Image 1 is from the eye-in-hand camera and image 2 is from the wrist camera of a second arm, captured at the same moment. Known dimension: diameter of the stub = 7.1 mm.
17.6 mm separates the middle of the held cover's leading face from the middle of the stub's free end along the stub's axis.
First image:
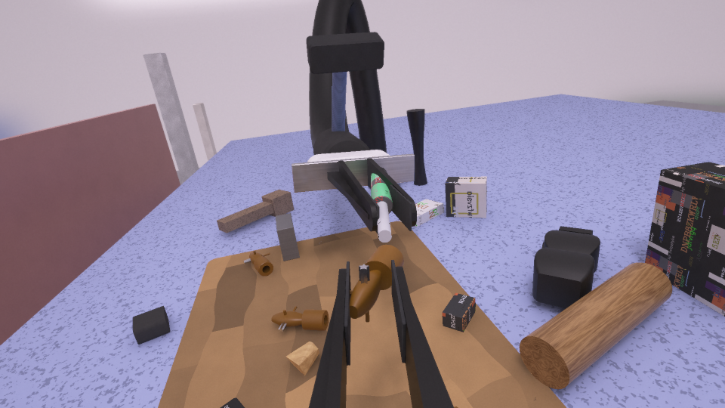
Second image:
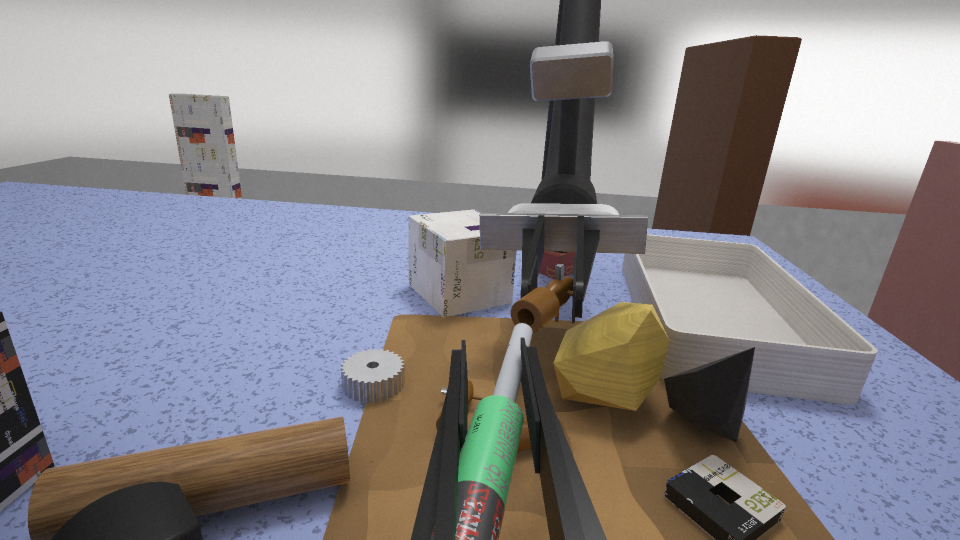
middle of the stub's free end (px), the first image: (384, 236)
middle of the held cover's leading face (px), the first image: (389, 258)
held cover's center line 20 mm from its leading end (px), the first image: (374, 280)
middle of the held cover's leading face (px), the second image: (525, 317)
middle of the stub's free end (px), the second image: (522, 331)
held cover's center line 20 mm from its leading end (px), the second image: (548, 300)
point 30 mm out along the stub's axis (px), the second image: (532, 296)
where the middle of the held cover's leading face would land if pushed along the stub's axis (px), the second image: (519, 339)
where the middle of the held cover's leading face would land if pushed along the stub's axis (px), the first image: (387, 242)

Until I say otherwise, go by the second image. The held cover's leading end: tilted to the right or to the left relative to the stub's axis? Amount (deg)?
21.5° left

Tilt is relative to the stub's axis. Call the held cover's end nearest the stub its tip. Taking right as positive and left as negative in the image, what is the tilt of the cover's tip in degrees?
-21.5°

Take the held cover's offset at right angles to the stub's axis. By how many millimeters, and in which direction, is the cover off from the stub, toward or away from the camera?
3.8 mm away from the camera

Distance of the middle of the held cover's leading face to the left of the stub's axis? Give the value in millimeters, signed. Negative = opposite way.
0.4
